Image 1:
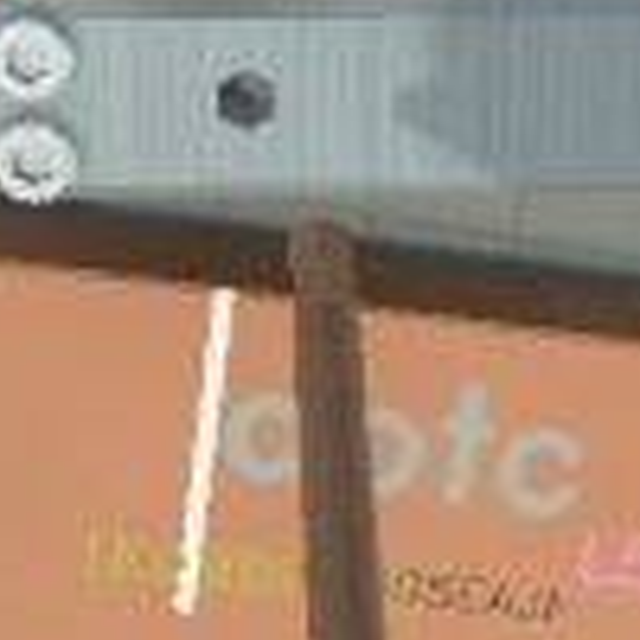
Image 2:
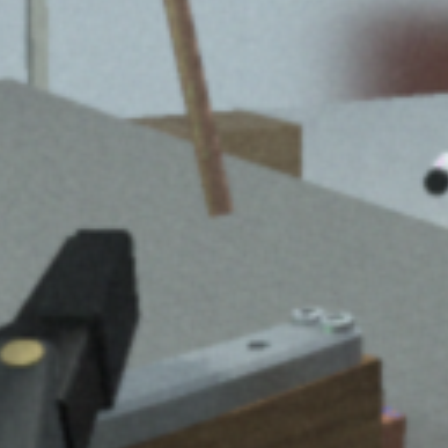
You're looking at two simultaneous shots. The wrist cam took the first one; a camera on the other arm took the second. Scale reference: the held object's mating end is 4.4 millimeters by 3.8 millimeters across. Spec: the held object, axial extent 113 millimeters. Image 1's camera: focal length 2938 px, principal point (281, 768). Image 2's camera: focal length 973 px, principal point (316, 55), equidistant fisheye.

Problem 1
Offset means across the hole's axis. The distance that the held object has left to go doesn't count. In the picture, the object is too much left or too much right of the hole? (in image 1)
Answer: Too much right
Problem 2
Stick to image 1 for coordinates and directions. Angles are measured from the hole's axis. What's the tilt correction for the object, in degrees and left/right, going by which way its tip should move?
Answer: 2° right
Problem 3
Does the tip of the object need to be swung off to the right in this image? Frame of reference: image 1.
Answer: Yes.
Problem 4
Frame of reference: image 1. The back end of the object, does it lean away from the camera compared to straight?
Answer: Yes
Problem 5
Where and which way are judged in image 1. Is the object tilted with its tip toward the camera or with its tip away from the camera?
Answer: It's tilted 11° with its tip toward the camera.
